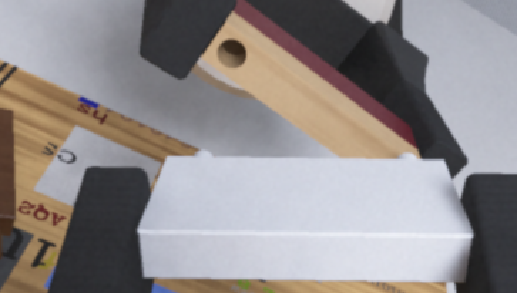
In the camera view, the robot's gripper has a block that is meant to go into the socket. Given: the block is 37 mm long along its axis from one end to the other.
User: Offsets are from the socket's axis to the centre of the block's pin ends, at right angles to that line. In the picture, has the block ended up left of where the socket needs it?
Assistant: Yes

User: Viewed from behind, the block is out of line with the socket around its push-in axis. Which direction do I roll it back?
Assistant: Clockwise

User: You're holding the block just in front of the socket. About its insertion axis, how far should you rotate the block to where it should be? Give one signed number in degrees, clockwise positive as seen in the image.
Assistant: +37°

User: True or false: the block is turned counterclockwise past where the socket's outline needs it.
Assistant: True

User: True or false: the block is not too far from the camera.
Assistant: False

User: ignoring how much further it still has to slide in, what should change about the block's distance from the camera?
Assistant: make it closer
